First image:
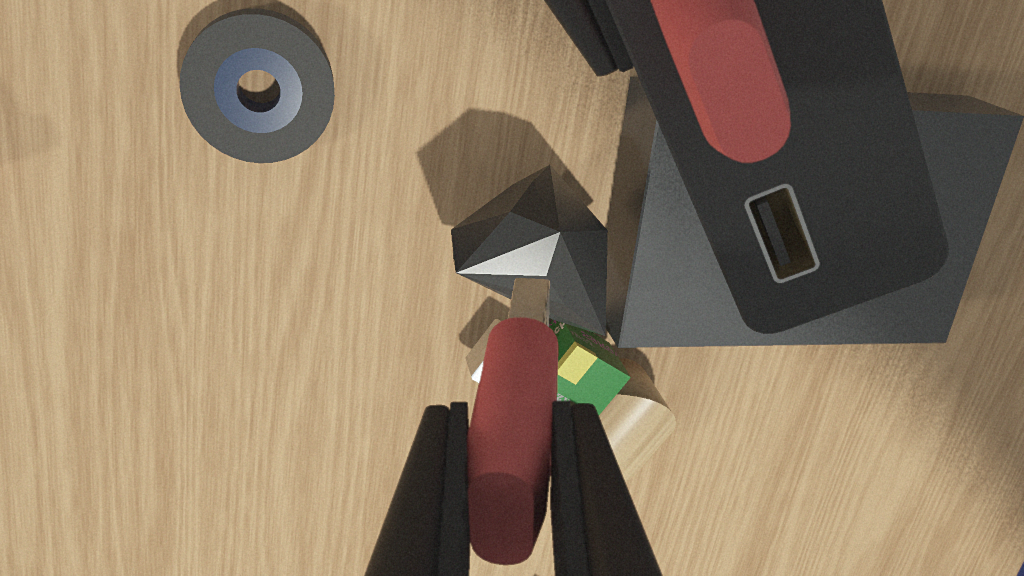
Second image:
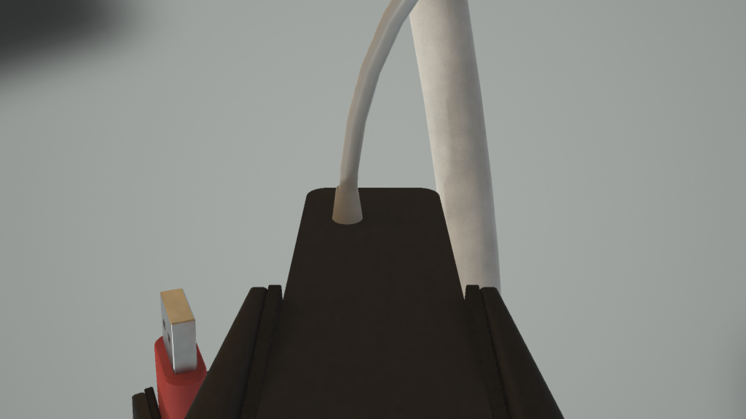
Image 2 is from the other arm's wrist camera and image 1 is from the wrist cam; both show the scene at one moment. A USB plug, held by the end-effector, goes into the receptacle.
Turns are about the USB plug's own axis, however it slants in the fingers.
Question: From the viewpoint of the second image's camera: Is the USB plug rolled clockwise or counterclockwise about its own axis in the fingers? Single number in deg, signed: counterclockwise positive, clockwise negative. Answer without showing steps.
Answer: 0

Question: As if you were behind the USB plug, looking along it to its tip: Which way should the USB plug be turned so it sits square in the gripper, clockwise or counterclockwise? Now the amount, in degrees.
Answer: 0°
